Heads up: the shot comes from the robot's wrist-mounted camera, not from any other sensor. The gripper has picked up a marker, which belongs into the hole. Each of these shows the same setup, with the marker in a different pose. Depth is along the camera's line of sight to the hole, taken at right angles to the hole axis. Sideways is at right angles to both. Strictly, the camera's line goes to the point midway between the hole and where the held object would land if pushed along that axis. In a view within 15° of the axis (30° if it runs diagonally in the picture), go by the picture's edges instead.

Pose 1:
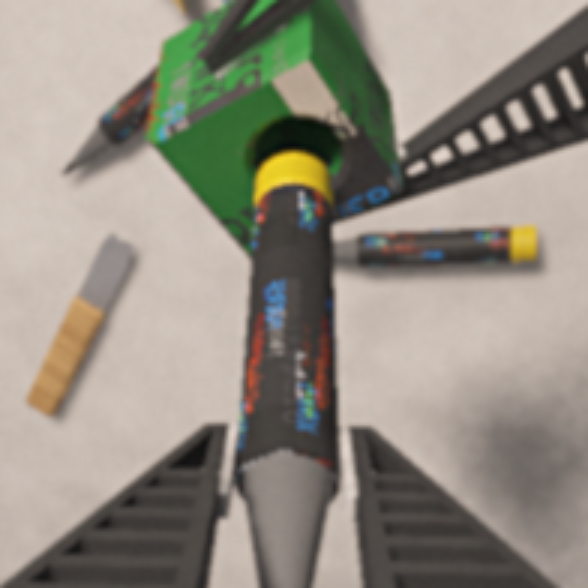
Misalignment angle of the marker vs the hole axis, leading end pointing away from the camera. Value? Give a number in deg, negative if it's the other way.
5.2
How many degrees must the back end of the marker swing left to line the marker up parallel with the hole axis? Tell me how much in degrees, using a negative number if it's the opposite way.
-0.8
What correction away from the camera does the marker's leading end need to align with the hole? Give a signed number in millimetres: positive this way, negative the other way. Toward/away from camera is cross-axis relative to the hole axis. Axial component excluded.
-5
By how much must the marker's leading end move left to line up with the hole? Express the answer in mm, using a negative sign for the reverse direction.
-1
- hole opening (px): (298, 159)

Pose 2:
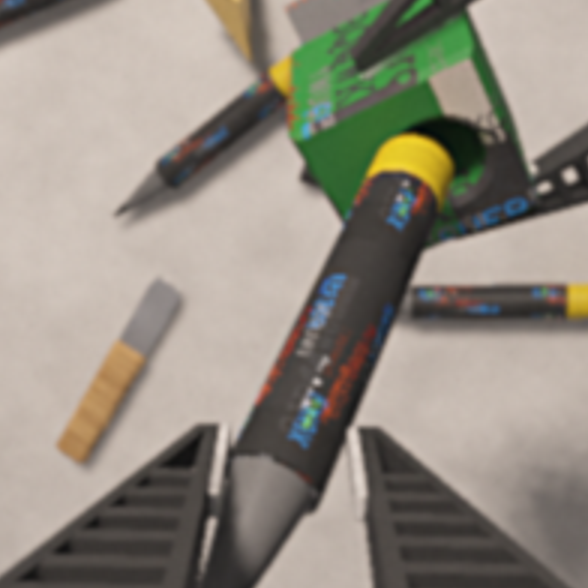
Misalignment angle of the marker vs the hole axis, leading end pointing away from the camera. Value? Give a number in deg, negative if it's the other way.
-1.1
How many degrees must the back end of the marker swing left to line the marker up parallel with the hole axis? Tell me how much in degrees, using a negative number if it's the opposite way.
-20.6
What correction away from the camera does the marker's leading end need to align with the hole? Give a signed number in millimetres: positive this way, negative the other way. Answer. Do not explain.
2
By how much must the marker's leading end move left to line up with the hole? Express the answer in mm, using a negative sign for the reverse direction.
-6
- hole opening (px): (440, 164)

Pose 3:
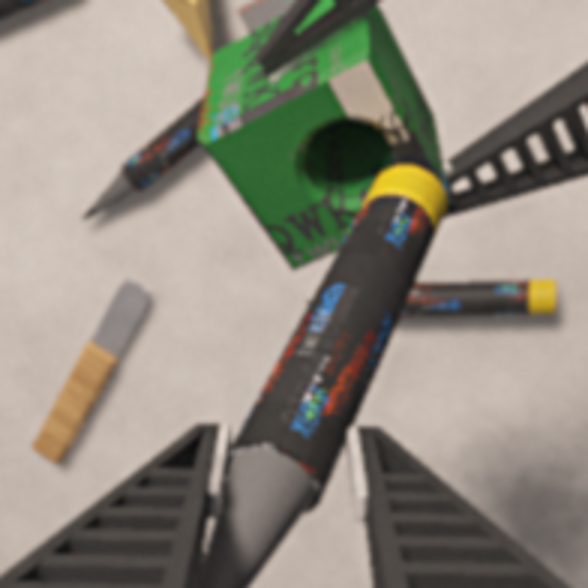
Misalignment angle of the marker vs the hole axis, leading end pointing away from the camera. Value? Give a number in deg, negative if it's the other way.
3.4
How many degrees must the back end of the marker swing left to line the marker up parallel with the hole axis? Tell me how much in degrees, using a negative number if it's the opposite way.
-19.0
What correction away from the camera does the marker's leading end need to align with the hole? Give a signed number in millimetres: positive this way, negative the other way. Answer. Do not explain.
-8
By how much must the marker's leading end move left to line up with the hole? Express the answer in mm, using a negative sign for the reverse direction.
14
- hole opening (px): (348, 164)

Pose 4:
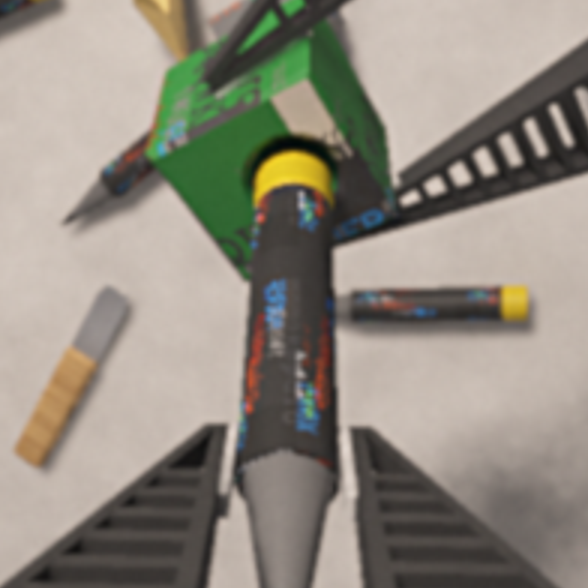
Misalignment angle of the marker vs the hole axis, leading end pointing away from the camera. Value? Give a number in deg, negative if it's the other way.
0.0
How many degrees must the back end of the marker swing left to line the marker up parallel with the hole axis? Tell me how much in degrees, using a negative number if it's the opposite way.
0.0
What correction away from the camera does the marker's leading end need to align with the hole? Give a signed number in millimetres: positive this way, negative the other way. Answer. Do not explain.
0
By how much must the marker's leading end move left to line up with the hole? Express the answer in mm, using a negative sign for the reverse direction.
0
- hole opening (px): (294, 179)

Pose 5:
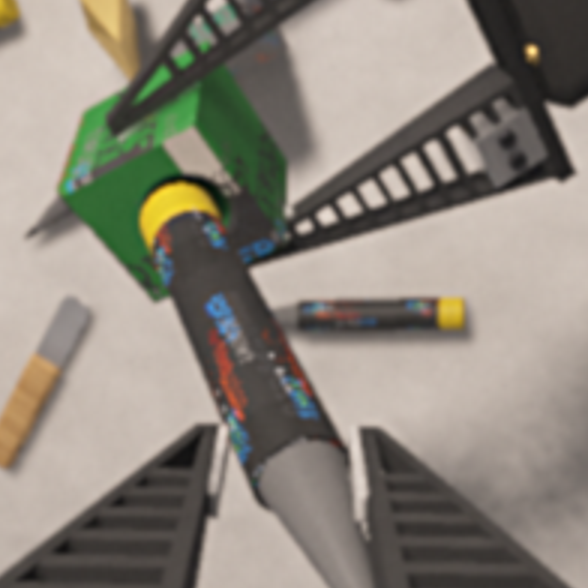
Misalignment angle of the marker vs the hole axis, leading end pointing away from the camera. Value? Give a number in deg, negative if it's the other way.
9.2
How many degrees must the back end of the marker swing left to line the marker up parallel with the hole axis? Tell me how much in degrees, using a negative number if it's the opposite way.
18.0
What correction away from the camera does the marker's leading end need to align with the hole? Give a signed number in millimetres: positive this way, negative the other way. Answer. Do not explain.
14
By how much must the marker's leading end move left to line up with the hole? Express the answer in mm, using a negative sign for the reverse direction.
-3
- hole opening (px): (190, 213)

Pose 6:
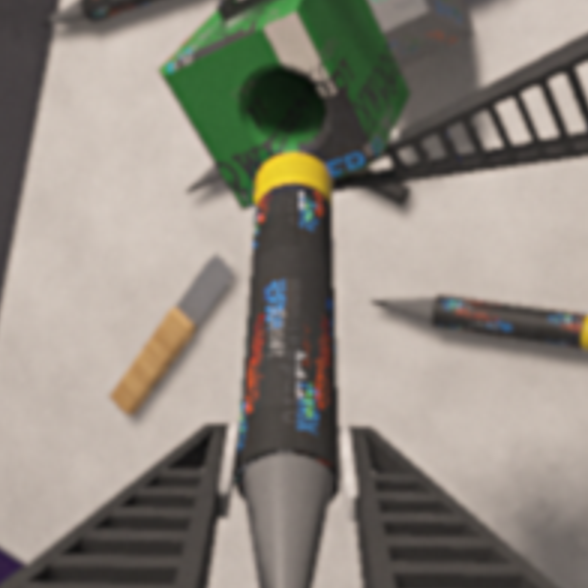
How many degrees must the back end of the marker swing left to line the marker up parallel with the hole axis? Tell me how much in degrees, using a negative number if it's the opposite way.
15.2
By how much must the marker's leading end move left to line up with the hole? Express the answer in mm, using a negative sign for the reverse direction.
12
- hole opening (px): (284, 111)

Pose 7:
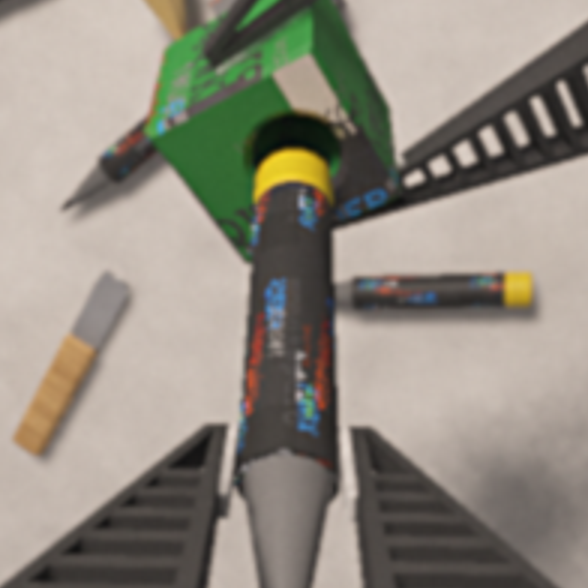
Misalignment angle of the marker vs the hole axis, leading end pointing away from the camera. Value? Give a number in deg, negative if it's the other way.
0.0
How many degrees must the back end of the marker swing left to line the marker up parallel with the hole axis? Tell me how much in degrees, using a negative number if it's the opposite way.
0.0
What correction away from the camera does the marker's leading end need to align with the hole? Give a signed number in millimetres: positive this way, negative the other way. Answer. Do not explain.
-5
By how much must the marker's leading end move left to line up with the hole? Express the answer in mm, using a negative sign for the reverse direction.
0
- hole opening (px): (296, 157)

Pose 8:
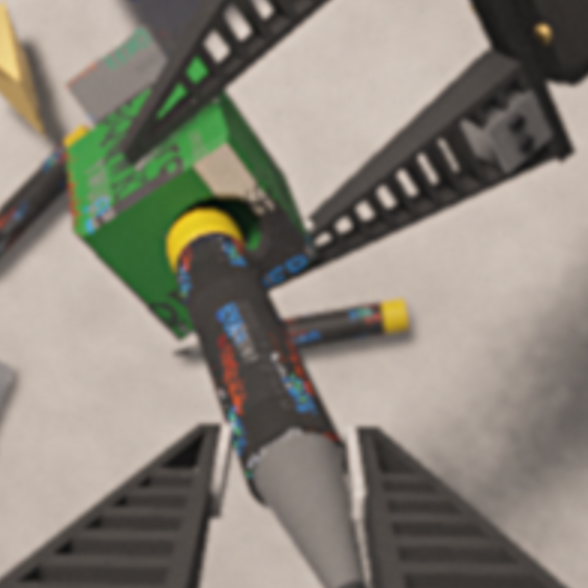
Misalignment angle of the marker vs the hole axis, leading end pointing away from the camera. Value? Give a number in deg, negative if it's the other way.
8.6
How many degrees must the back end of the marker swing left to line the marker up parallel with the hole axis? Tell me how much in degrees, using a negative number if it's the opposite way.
4.1
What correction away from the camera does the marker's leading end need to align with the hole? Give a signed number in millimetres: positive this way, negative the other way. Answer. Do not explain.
1
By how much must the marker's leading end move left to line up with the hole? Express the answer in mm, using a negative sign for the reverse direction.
-5
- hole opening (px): (221, 237)
